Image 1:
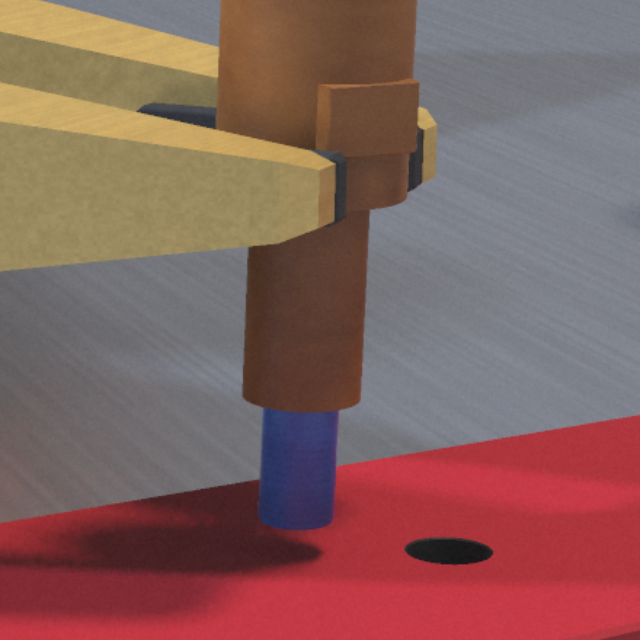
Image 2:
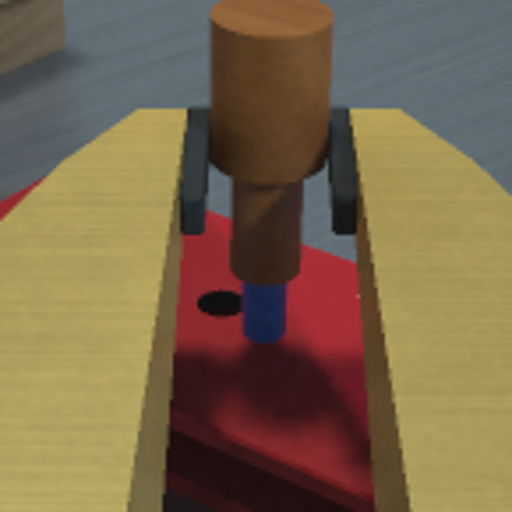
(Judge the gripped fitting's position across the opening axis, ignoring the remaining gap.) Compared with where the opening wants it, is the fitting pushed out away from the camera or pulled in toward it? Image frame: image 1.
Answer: Pulled in
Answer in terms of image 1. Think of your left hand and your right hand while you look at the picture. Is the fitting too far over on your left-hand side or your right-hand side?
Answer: It's too far over on the left-hand side.
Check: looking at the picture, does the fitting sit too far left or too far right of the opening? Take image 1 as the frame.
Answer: Too far left
